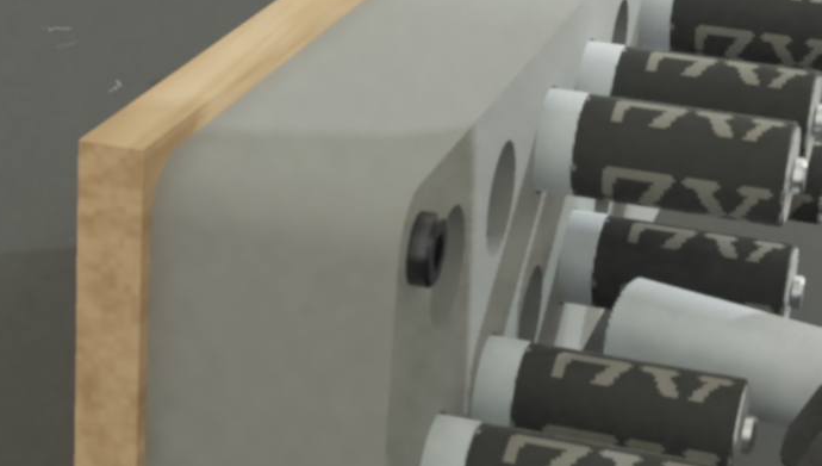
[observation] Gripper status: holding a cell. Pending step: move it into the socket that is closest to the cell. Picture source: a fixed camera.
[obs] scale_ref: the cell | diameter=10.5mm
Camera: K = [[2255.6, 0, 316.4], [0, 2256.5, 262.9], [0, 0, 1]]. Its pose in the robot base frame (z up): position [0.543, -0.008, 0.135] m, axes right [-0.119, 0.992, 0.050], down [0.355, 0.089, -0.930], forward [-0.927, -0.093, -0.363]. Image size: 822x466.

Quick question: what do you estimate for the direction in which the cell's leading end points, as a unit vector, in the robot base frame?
[-0.43, -0.90, 0.01]
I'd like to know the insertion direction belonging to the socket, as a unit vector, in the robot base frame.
[-0.19, -0.98, 0.00]
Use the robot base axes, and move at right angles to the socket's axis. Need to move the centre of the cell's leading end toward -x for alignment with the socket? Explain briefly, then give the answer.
Move toward the bottom of the picture ≈ 0.7 mm, along [0.38, -0.07, -0.92]
Move further from the camera ≈ 2.0 mm, along [-0.91, 0.18, -0.38]
x: 0.7 × 0.38 + 2.0 × -0.91 = -1.6 mm
Answer: Yes
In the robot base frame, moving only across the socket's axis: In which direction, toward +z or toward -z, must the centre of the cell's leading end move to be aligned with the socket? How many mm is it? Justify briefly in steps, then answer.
Move toward the bottom of the picture ≈ 0.7 mm, along [0.38, -0.07, -0.92]
Move further from the camera ≈ 2.0 mm, along [-0.91, 0.18, -0.38]
z: 0.7 × -0.92 + 2.0 × -0.38 = -1.4 mm
Answer: -z, 1.4 mm
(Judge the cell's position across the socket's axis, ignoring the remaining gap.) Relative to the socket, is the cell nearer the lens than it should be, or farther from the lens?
Nearer
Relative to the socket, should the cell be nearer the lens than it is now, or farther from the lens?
Farther
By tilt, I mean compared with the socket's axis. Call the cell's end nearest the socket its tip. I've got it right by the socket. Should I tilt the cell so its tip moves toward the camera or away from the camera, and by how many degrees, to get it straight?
Tip toward the camera, 13°
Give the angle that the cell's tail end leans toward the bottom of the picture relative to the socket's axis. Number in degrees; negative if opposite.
6
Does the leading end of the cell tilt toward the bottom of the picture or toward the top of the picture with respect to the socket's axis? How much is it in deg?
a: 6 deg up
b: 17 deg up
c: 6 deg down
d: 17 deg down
a
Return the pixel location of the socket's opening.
(530, 317)
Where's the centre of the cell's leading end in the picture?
(624, 326)
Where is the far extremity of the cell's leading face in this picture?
(641, 330)
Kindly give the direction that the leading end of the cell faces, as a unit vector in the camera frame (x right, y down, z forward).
[-0.84, -0.25, 0.48]
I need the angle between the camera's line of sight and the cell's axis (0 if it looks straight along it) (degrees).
69 deg
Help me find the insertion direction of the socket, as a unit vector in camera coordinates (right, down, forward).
[-0.95, -0.16, 0.27]
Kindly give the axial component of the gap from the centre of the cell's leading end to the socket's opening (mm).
10.2 mm
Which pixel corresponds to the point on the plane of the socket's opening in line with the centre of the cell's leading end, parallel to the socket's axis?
(527, 310)
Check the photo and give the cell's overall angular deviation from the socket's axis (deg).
15 deg
